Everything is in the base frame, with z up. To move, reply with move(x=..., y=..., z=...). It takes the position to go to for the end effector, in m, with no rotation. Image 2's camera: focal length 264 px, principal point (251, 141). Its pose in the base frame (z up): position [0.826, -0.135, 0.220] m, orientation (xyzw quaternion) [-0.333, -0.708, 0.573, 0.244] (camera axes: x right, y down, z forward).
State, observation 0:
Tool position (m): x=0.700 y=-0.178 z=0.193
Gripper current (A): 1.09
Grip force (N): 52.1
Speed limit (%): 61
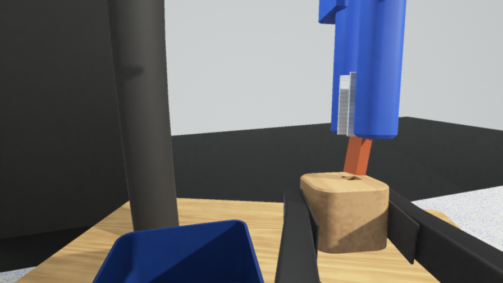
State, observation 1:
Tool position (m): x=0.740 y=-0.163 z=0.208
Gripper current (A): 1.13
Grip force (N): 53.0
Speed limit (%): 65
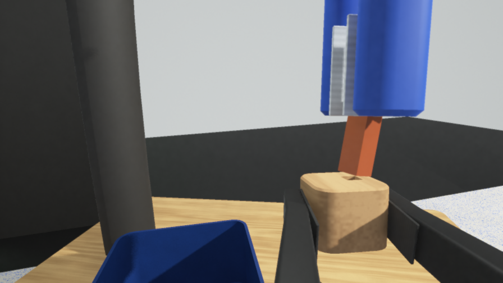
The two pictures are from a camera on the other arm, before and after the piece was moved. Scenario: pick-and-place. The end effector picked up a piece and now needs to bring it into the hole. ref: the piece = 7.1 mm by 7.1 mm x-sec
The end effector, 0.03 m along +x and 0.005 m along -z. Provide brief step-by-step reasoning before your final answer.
Now at x=0.740 y=-0.163 z=0.208
Move by x=0.030 y=0.000 z=-0.005
x: 0.740 + 0.030 = 0.770
y: -0.163 + 0.000 = -0.163
z: 0.208 - 0.005 = 0.203
Answer: move(x=0.770, y=-0.163, z=0.203)
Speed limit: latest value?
65%
